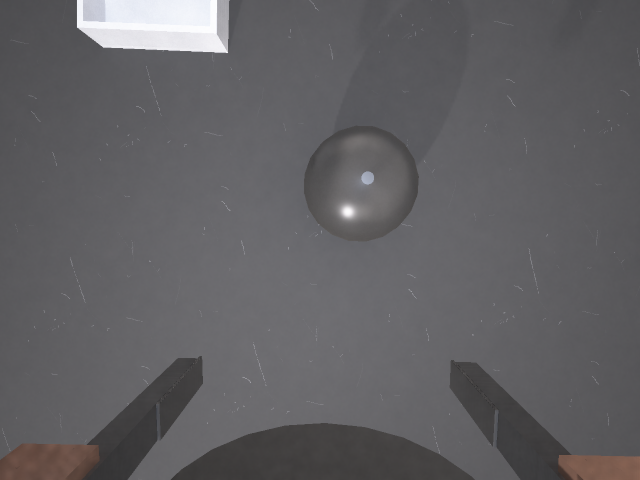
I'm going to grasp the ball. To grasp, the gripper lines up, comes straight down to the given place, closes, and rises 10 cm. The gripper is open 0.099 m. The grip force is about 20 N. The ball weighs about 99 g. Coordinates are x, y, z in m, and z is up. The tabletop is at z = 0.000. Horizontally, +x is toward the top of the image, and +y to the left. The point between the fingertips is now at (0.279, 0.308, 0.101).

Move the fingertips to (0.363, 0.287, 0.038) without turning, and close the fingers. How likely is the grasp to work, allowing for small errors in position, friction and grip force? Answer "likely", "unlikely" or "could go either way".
likely
